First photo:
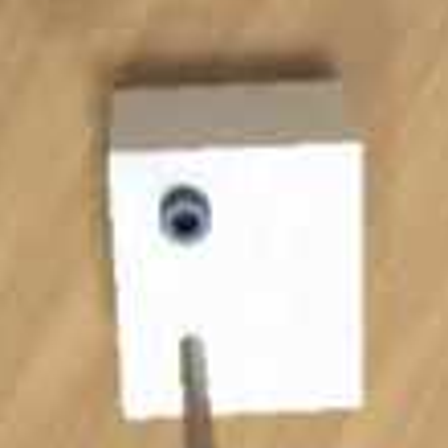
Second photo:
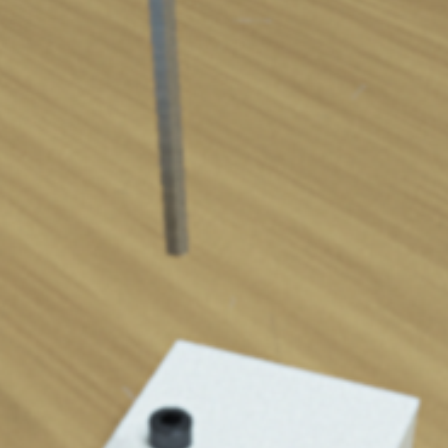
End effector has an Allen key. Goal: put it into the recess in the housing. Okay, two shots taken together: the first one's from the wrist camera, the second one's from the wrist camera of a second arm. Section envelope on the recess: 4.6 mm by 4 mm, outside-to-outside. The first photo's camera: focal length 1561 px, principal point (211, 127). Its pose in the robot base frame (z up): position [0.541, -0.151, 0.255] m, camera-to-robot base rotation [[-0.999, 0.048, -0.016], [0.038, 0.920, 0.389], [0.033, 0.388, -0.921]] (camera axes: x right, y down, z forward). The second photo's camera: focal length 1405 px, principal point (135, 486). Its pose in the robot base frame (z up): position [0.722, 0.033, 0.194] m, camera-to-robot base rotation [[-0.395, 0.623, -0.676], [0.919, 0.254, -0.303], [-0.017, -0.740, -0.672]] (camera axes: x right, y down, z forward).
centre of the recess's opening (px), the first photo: (185, 223)
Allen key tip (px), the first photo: (191, 345)
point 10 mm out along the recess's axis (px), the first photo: (186, 253)
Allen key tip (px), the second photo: (177, 251)
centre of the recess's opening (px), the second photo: (170, 418)
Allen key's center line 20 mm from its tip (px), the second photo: (169, 136)
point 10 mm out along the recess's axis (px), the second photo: (170, 373)
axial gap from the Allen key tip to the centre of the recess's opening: 35.1 mm
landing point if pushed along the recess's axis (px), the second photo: (176, 419)
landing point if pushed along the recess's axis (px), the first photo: (186, 230)
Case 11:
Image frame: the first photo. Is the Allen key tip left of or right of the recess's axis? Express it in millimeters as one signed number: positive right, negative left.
0.1
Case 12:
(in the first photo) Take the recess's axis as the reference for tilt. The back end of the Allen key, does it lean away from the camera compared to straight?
No
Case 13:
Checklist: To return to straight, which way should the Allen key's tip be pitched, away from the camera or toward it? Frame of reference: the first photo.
The tip should be pitched 4° toward the camera.
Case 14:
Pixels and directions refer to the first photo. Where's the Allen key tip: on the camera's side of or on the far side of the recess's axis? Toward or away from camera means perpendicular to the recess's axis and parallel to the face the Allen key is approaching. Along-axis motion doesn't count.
far side
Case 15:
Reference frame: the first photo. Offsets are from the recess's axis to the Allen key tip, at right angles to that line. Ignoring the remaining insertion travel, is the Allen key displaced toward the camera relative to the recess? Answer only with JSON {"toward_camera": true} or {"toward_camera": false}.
{"toward_camera": false}
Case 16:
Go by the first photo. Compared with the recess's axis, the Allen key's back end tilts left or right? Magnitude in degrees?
1° right
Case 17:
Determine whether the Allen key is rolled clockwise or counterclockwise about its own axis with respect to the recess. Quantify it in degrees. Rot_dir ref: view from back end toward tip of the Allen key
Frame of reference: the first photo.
Hard to tell from this view: somewhere between 29° clockwise and 5° counterclockwise. I'd look again from closer, or from another side.
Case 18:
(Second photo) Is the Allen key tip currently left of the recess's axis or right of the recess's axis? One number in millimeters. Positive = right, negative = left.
1.1
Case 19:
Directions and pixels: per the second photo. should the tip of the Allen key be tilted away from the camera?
yes
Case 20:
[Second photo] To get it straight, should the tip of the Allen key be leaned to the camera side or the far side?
Lean it 2° to the far side.
